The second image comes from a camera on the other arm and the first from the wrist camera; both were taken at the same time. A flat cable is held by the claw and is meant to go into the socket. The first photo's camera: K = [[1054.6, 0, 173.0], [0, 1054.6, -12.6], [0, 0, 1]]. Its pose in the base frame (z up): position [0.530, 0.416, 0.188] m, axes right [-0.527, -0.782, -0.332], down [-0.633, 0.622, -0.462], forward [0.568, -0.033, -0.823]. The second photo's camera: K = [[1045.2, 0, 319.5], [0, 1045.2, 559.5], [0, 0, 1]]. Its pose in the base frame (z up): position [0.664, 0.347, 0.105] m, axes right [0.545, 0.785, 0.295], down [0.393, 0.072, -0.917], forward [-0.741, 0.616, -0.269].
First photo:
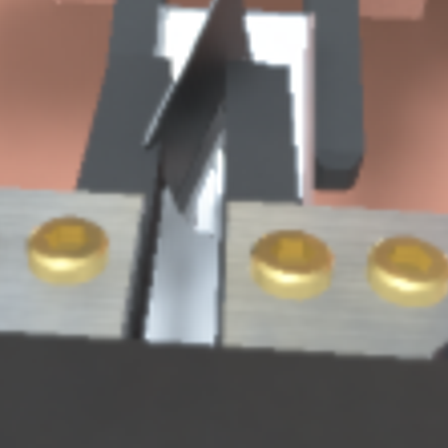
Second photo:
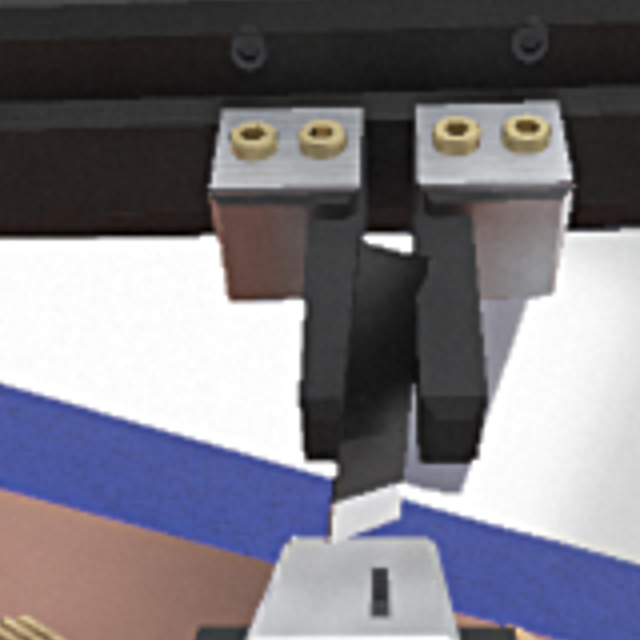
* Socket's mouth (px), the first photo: (208, 145)
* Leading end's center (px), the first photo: (221, 145)
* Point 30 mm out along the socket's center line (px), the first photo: (209, 50)
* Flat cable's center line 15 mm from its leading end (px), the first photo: (207, 99)
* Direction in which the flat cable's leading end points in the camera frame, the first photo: [0.14, 0.44, 0.89]
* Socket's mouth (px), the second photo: (380, 588)
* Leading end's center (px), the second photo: (365, 529)
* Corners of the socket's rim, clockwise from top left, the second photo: (372, 565), (388, 565), (390, 616), (371, 616)
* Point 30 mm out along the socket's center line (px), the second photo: (380, 294)
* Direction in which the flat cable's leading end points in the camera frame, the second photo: [-0.10, 0.97, 0.23]
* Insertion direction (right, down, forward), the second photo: [0.01, 0.97, 0.23]
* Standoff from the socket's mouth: 6.0 mm
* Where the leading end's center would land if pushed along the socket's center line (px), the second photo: (365, 584)
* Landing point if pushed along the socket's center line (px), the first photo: (221, 160)

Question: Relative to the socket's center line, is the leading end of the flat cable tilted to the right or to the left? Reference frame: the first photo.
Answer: Right

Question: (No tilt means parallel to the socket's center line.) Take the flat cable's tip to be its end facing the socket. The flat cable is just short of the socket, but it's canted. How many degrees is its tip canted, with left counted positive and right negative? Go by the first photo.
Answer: -6.5°

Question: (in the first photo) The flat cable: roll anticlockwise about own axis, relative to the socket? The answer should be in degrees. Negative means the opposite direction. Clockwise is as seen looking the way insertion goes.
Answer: -21.5

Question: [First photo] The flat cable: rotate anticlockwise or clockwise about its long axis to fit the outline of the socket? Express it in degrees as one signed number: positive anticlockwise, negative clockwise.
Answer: 21.5

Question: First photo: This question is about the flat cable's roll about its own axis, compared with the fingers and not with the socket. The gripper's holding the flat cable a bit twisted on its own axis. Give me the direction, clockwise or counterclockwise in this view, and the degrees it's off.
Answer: Clockwise, 21.5°

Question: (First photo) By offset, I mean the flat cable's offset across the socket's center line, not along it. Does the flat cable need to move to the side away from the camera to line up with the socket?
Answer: Yes

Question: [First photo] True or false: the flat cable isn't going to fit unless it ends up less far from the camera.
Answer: False

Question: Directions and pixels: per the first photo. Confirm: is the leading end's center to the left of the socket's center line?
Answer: No

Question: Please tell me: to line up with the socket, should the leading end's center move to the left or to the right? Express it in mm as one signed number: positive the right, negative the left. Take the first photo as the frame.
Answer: -1.6

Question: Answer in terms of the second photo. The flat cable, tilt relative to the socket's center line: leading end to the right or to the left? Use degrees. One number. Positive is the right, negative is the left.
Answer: -6.5

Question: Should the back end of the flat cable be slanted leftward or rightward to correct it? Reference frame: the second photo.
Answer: It should be slanted leftward.
